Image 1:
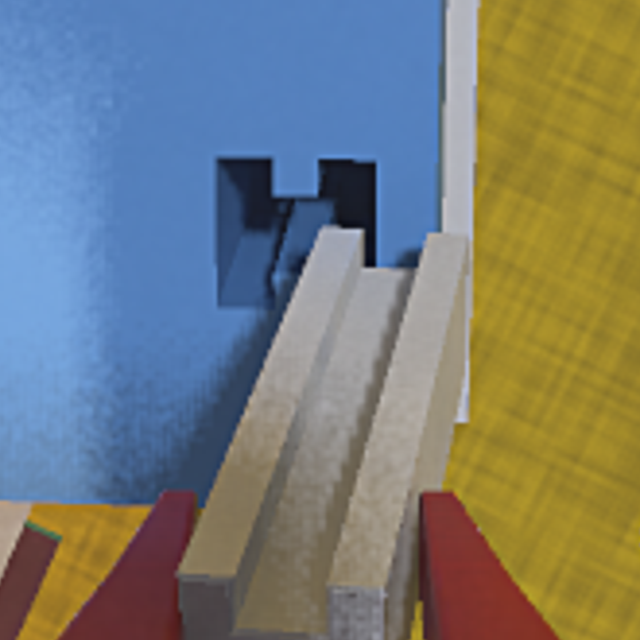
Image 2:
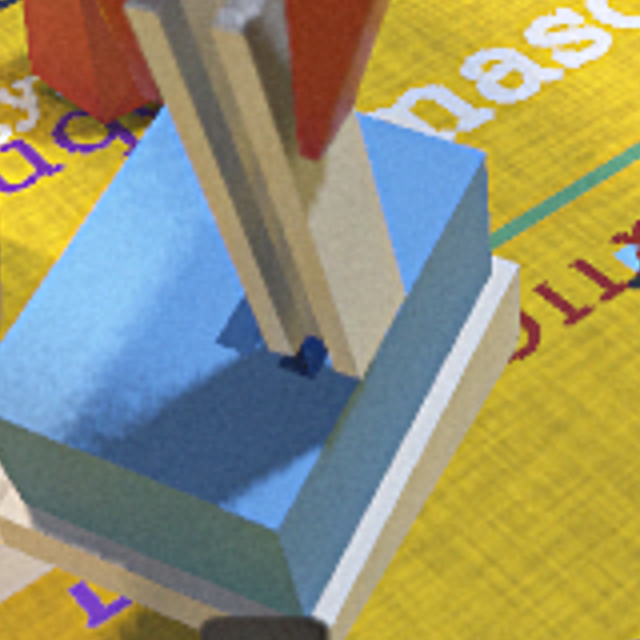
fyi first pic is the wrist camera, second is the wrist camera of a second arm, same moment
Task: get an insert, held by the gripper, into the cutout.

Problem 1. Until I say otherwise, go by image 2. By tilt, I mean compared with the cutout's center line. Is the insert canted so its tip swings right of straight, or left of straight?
Right

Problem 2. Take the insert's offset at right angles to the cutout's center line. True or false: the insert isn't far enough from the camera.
True

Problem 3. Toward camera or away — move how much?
7.3 mm away from the camera.

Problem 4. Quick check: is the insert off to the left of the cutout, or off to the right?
It's off to the right.

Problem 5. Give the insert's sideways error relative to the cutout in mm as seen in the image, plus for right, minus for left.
+5.4 mm

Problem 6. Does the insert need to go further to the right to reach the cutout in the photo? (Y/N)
N
